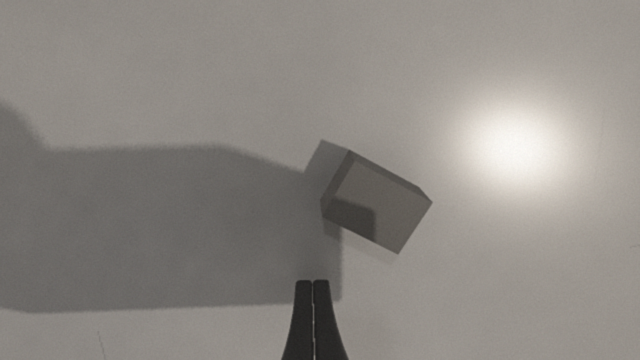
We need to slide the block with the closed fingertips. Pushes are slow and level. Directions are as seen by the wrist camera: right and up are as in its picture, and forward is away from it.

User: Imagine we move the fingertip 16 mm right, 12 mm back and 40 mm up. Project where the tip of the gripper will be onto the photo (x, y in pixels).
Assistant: [359, 186]

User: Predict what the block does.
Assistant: It slides, and turns clockwise by about 40° (seen from above).
